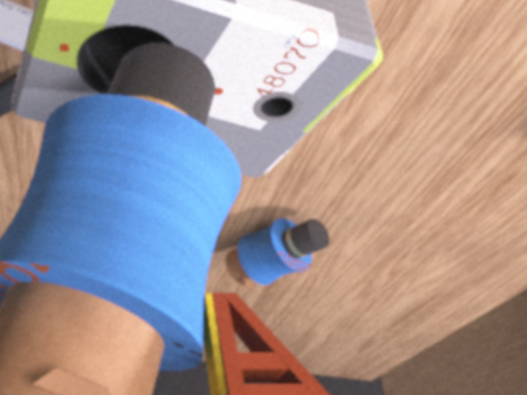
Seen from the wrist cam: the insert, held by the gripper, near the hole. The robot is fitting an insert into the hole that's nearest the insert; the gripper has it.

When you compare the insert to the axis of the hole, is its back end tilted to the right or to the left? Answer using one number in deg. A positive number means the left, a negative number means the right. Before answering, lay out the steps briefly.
Tip at (167, 78)
50 mm back along its center line: (86, 312)
If it were straight, that would be at (159, 325)
The difference has a component of 73.7 px to the left
At about 6.68 px/mm, that's 73.7 / 6.68 = 11.0 mm
Its back end leans asin(11.0 / 50) = 13° that way, so its tip points to the right
Final answer: 13
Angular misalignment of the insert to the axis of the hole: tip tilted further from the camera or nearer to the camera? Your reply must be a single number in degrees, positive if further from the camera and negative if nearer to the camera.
-1
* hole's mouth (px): (128, 65)
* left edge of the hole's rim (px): (80, 63)
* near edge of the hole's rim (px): (129, 27)
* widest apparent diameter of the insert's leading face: 94 px
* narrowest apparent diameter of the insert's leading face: 63 px
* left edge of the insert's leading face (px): (122, 69)
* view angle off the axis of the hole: 45 degrees
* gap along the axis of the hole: 3.3 mm
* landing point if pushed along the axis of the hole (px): (167, 66)
